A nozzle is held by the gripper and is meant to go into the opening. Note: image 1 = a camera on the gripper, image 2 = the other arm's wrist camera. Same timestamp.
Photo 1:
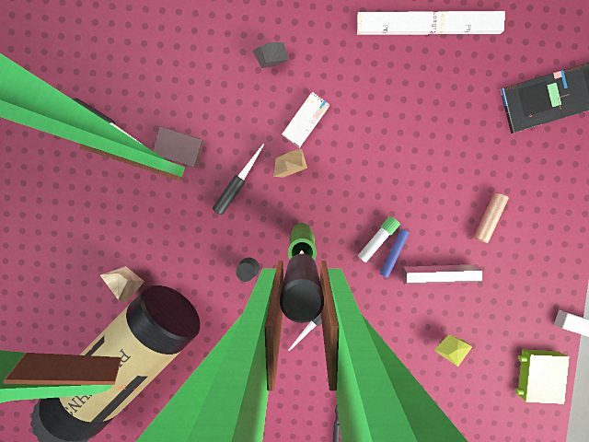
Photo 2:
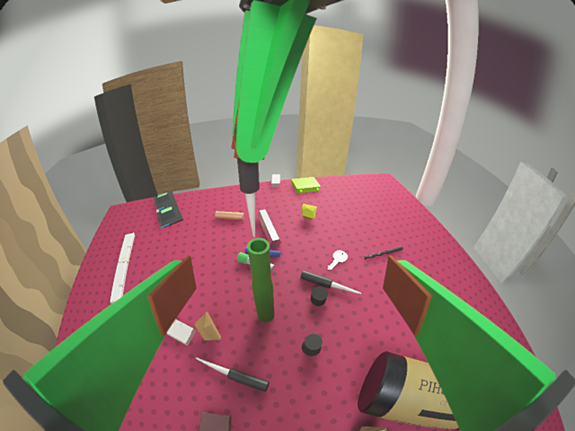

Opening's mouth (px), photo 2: (258, 245)
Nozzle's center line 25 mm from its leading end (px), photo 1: (301, 260)
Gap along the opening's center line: 11.3 mm
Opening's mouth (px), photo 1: (302, 252)
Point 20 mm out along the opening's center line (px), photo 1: (302, 259)
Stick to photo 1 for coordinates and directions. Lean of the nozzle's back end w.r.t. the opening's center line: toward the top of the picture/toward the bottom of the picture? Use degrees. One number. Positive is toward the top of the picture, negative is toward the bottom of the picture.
0
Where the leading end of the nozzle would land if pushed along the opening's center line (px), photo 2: (255, 246)
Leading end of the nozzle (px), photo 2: (254, 236)
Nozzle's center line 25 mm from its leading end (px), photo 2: (251, 209)
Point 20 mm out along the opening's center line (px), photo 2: (256, 226)
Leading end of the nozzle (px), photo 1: (301, 251)
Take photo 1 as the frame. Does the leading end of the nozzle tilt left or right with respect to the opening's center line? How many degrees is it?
0°
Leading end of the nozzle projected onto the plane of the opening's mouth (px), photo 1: (301, 248)
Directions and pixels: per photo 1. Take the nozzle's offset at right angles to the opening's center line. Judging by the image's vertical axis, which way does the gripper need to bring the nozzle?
Down
